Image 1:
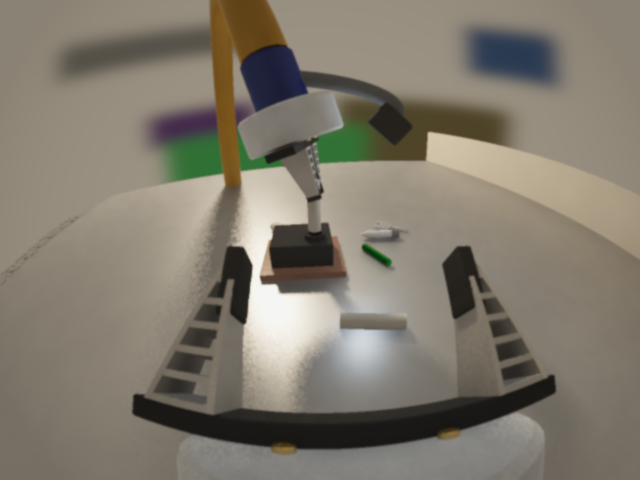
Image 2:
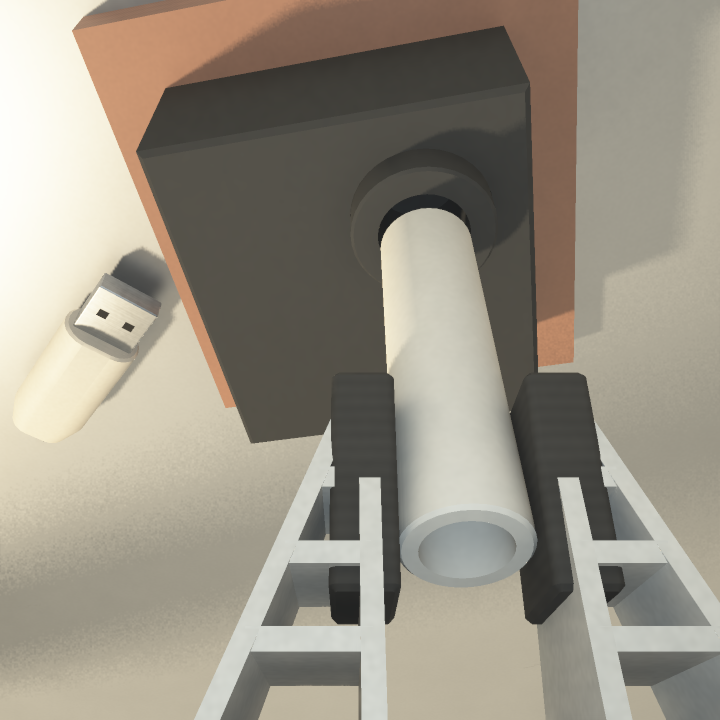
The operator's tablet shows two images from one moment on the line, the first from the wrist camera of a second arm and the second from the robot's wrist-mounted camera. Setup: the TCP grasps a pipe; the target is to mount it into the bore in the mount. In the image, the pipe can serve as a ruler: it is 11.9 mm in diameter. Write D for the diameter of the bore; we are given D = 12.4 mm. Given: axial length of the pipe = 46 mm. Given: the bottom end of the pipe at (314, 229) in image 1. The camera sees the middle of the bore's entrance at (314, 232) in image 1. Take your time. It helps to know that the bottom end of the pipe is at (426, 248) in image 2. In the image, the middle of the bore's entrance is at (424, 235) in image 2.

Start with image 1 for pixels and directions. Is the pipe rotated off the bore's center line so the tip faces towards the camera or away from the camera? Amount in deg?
towards, 0.1°

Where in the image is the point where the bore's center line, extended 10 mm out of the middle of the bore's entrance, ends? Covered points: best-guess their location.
(314, 222)

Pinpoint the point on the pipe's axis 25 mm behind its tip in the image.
(313, 203)

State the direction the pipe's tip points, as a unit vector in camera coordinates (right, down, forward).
[0.03, 0.89, 0.45]

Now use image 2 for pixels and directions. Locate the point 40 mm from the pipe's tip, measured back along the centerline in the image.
(458, 490)

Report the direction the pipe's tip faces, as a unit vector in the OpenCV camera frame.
[0.00, -0.65, 0.76]

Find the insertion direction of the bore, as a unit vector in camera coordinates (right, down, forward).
[0.00, -0.65, 0.76]

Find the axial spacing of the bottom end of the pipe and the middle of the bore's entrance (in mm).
3.0 mm

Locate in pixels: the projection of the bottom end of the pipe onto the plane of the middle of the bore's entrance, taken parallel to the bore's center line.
(424, 235)

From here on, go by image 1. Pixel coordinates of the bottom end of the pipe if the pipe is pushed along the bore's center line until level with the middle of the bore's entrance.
(314, 232)

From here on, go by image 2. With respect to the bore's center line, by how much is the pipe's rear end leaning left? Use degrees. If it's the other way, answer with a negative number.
0.1

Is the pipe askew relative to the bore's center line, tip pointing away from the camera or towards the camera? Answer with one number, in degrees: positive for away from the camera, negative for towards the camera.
0.0
